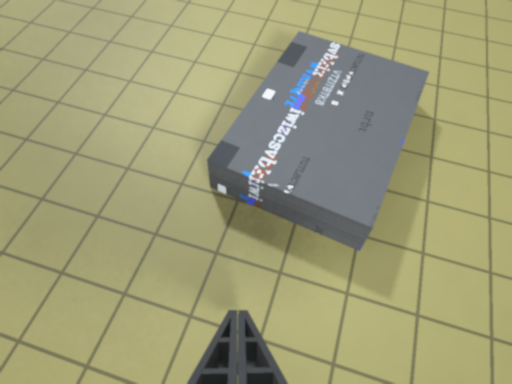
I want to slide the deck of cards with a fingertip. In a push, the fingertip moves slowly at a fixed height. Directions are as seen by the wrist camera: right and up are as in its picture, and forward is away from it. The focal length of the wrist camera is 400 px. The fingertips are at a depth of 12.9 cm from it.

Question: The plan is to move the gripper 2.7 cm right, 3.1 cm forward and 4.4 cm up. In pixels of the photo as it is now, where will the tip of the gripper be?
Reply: (308, 185)

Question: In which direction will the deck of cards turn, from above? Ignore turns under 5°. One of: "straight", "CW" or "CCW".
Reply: straight

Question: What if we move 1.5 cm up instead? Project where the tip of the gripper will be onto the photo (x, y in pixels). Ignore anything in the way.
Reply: (237, 273)

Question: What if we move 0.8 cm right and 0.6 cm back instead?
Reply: (261, 326)
